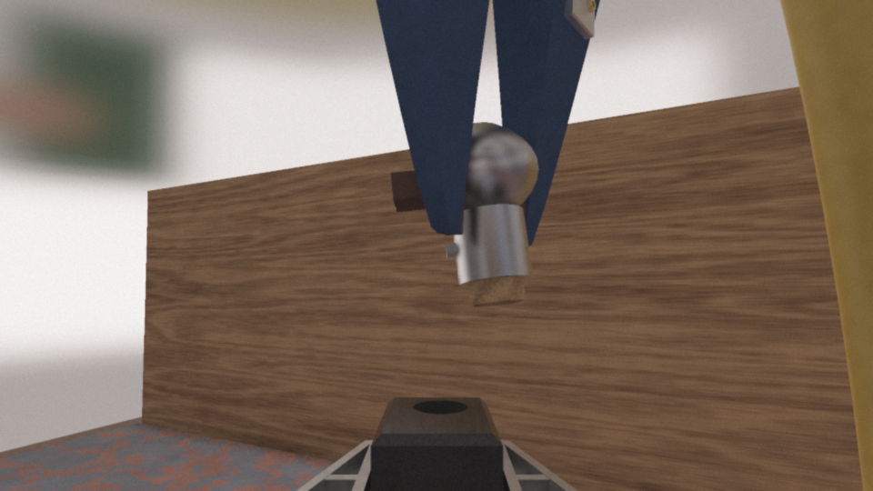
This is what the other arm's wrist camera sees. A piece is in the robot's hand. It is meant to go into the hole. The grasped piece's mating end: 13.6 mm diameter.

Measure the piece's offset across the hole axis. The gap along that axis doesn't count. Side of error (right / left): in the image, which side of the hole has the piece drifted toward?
Right

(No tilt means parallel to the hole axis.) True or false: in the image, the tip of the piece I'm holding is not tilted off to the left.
True

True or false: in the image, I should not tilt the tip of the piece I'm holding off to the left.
False

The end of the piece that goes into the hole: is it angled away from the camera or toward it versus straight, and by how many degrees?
Toward the camera, 7°

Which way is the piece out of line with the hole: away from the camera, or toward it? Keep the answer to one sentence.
It is out of line toward the camera.
